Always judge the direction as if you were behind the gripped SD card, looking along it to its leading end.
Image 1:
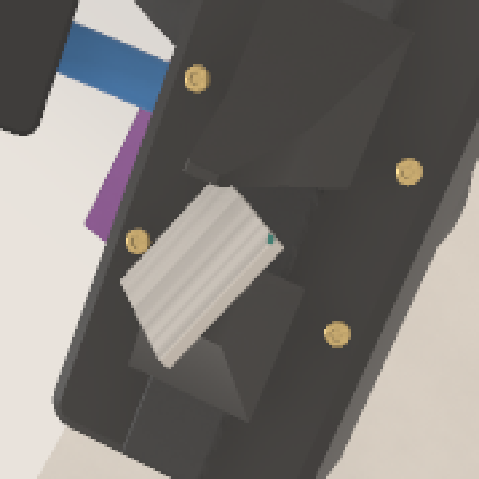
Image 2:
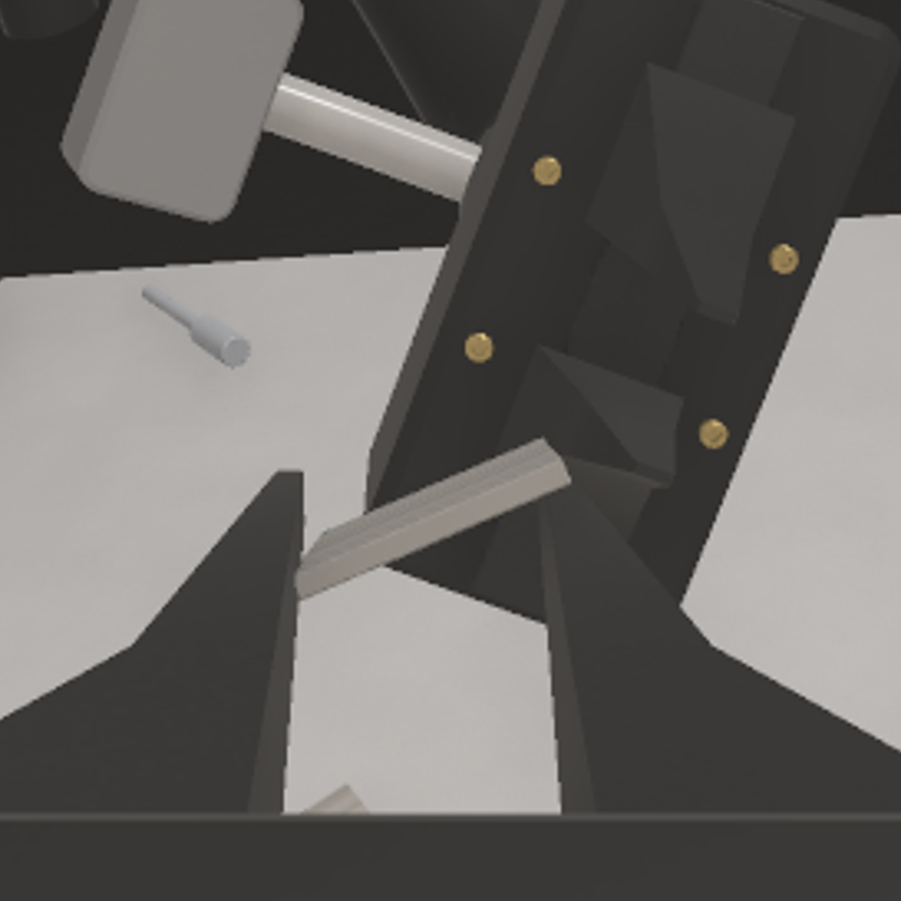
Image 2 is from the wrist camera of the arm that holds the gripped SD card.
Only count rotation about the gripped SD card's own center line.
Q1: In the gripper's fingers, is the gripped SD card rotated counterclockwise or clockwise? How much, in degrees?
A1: Counterclockwise, 23°
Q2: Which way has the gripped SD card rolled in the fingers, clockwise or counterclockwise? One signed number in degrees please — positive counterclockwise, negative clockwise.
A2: 23
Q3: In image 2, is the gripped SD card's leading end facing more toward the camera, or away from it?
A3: Away
